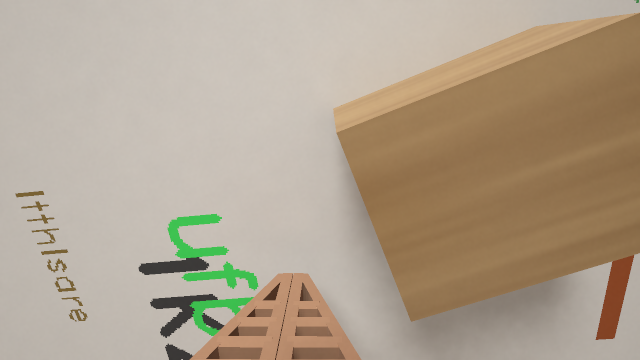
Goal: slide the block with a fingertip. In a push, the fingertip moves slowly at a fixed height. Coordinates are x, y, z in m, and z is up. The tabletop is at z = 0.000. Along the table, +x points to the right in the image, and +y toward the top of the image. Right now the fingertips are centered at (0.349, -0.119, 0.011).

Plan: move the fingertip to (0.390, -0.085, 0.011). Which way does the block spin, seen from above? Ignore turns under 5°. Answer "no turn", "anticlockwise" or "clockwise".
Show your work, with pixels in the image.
The push goes from (293, 283) to (443, 177).
In the image, it goes mostly right.
The center of mass is at (475, 168). Projected to the push's height, it's at (467, 162).
The push's line passes through the center of mass.
Pushing right, through the center of mass, slides it with almost no turn.
Answer: no turn
